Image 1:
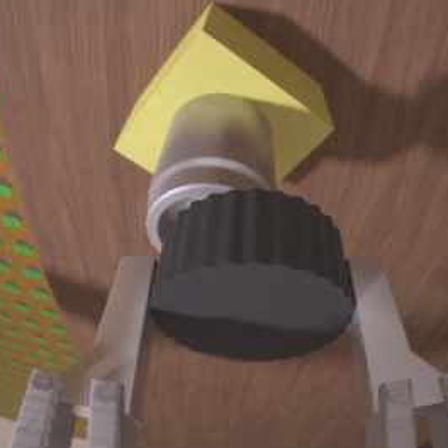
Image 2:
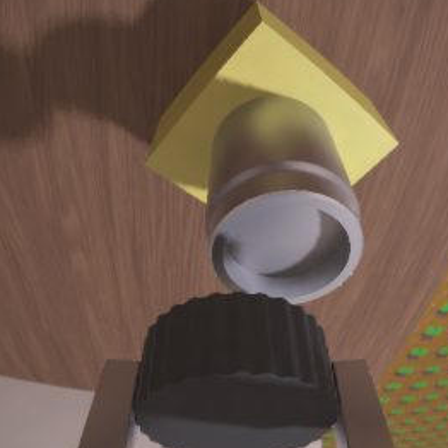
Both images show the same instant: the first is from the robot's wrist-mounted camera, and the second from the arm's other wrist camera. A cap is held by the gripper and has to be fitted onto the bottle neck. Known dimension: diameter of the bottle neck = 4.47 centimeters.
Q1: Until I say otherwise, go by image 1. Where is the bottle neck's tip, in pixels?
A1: (209, 235)
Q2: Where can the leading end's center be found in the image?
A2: (252, 253)
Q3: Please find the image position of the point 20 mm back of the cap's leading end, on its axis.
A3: (251, 314)
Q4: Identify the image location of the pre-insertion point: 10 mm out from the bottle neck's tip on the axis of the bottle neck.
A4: (207, 256)
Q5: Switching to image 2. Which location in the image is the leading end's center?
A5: (235, 353)
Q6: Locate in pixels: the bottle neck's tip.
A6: (287, 256)
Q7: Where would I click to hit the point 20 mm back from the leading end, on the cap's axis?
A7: (236, 418)
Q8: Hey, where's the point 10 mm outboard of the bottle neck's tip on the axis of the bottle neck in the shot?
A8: (290, 282)
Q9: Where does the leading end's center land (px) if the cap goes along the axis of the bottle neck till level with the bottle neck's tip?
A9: (235, 293)
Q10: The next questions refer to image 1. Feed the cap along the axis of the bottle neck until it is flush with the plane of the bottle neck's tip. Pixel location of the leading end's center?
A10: (252, 201)
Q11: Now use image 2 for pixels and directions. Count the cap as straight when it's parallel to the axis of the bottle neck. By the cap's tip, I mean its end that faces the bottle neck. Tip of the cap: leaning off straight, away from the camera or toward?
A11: Away
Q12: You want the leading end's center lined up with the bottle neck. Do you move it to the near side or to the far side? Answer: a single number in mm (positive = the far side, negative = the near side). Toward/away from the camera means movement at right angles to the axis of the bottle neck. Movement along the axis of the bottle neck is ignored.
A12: -14.5
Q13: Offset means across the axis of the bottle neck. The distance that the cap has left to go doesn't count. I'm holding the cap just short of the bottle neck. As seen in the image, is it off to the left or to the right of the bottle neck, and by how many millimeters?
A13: To the left, 15.9 mm
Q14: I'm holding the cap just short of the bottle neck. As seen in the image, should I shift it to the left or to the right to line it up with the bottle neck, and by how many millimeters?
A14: To the right, 15.9 mm
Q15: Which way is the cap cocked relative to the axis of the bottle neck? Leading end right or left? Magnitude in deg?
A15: left, 1°
